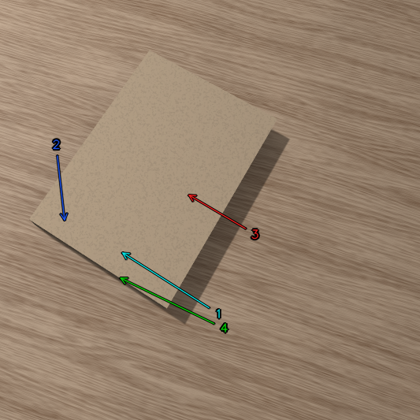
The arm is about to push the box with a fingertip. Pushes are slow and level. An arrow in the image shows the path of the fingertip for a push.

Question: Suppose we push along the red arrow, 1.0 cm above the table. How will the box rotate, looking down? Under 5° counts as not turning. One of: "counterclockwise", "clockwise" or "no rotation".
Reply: no rotation
